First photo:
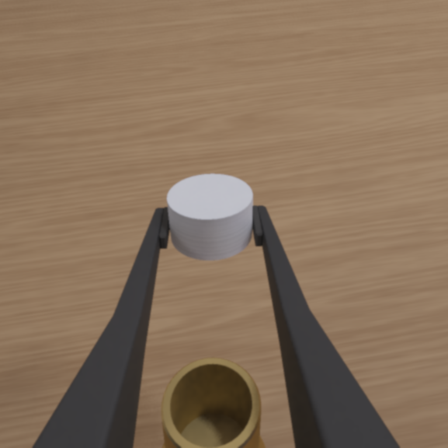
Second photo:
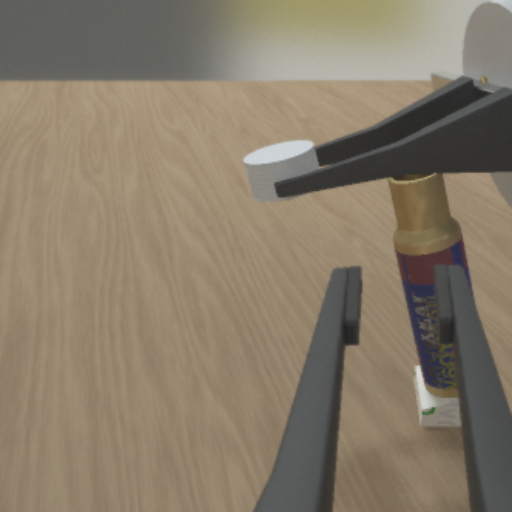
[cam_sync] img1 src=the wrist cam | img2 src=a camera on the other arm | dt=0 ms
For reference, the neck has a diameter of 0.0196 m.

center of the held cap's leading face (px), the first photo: (211, 233)
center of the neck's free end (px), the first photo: (211, 401)
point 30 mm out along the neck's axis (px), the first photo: (207, 285)
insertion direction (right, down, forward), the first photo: [0.00, 0.91, 0.42]
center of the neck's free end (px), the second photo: (414, 173)
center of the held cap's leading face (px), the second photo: (288, 189)
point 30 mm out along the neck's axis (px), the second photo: (398, 91)
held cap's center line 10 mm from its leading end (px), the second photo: (281, 161)
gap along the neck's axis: 7 mm
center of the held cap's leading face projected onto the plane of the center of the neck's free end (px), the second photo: (292, 207)
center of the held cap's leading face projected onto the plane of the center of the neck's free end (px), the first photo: (212, 252)
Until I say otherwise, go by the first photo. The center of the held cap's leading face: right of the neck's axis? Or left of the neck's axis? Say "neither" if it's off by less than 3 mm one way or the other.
neither
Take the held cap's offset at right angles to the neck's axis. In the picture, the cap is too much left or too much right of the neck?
Too much right
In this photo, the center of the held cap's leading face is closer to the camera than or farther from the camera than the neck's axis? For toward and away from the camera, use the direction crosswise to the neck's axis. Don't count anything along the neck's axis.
farther
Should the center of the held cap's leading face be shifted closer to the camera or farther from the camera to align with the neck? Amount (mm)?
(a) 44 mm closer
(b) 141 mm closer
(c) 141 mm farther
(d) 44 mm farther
a
